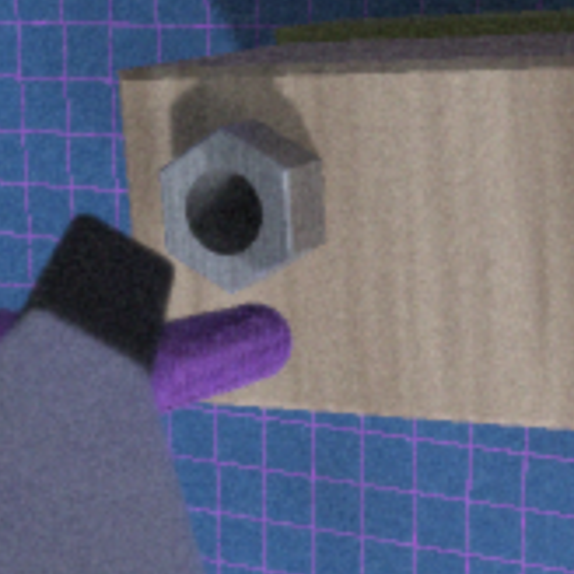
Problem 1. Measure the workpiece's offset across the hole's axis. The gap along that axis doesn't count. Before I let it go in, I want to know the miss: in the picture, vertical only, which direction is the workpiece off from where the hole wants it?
Down
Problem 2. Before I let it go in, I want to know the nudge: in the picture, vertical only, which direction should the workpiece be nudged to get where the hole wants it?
Up
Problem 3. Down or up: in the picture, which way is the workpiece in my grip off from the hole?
down
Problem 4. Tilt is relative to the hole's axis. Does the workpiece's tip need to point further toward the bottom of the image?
No
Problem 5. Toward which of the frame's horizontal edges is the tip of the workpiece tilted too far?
Toward the bottom edge
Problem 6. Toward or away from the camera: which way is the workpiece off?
Toward the camera
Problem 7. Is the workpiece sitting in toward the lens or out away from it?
in
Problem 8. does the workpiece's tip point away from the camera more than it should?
yes
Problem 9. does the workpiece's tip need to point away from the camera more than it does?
no
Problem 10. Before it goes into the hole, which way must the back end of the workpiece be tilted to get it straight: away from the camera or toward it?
The back end must be tilted 8.2° away from the camera.
